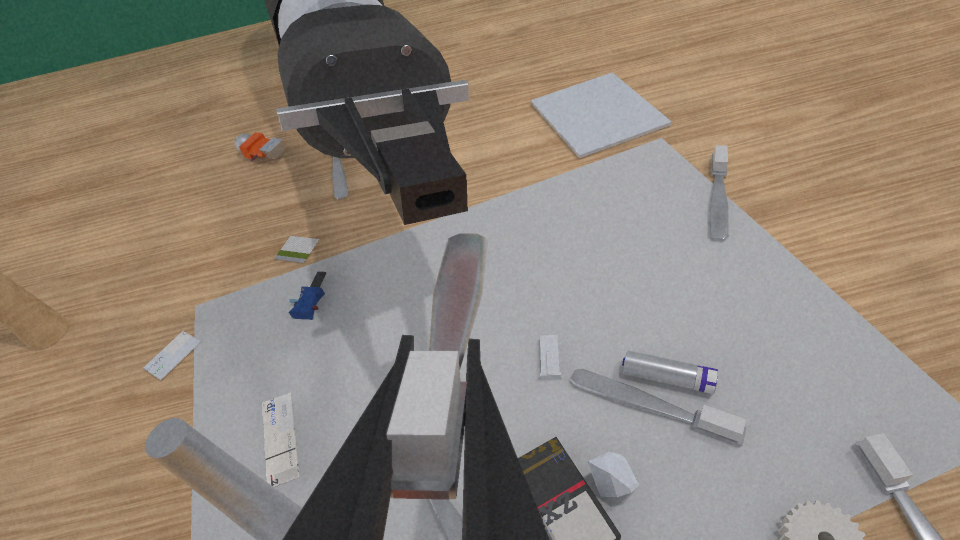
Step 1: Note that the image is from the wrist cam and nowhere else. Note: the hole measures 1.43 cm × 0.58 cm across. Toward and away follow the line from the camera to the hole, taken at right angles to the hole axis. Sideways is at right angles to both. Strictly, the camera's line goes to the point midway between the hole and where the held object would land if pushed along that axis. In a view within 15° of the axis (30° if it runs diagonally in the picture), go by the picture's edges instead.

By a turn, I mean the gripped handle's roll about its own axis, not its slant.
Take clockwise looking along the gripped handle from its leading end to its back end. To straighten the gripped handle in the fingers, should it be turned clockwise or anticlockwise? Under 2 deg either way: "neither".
anticlockwise

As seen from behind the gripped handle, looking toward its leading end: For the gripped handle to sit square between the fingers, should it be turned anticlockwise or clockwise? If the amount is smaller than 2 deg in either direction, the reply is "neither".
clockwise

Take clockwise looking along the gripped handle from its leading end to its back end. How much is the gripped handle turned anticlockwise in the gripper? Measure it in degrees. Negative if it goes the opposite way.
-6.8

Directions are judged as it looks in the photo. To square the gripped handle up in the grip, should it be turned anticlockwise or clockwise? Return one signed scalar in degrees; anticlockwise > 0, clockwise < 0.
-6.8
